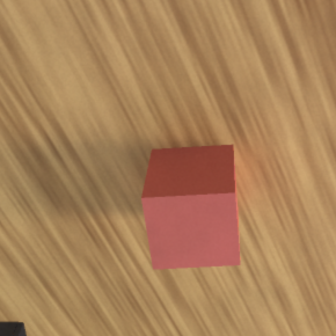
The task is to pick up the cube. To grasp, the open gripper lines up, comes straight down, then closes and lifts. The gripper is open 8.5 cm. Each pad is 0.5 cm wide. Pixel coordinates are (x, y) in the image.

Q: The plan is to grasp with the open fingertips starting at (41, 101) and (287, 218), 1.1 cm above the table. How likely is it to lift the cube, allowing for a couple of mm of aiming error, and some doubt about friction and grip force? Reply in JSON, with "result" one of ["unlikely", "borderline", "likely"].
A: {"result": "unlikely"}
